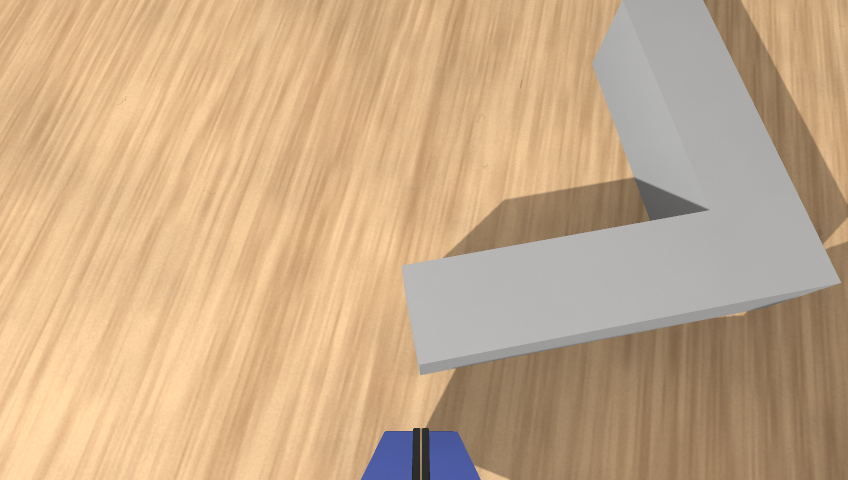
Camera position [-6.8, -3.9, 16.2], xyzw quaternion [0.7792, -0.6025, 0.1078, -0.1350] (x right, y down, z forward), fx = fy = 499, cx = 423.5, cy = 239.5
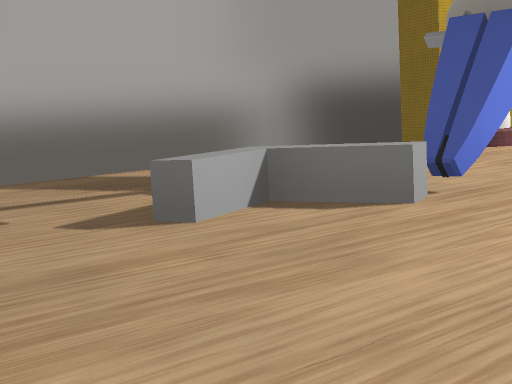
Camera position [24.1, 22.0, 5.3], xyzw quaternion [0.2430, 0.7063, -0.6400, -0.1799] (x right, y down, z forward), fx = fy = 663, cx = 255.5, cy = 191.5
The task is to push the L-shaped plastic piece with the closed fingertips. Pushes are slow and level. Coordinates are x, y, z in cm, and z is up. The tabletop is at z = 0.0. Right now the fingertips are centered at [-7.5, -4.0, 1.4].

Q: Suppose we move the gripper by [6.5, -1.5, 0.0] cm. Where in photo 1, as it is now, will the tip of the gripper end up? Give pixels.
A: [519, 242]

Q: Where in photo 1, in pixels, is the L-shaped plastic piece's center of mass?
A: [634, 214]

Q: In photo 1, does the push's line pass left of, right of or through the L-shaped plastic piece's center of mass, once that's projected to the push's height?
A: Left of it

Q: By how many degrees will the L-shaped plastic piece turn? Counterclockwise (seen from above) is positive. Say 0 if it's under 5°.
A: -24
